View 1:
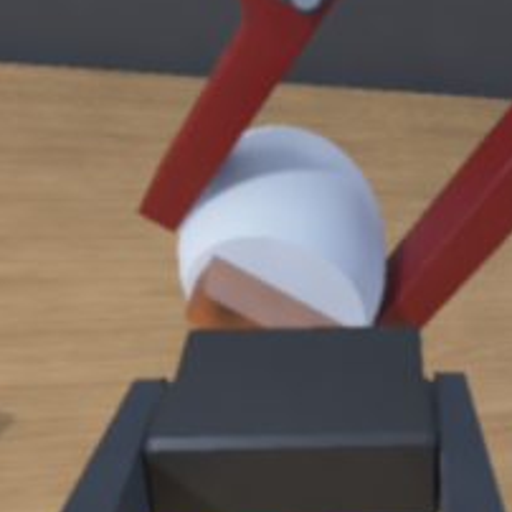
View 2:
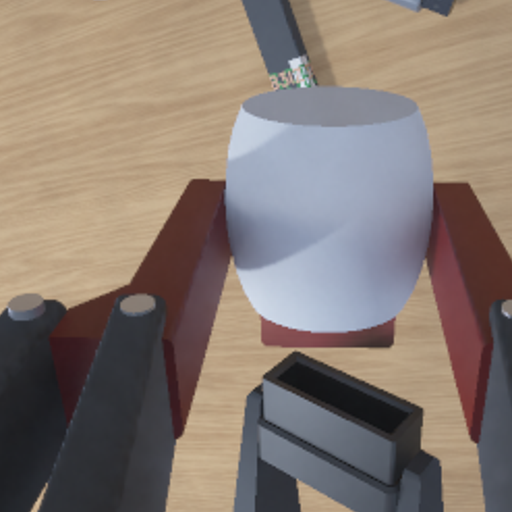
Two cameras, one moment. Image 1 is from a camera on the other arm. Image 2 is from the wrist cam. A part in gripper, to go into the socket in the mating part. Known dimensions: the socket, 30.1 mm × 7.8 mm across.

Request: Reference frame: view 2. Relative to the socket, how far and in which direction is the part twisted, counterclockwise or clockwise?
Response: It's twisted 35° counterclockwise.

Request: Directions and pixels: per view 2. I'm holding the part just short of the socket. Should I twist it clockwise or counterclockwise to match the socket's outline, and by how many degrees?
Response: Clockwise, 35 degrees.

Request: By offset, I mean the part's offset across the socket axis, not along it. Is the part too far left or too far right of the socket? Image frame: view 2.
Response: left

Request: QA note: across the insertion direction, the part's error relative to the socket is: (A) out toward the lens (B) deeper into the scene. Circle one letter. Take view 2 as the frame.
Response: B

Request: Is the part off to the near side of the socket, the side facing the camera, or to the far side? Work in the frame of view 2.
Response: far

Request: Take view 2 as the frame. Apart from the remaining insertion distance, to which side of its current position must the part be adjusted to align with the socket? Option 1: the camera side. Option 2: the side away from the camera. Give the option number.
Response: 1
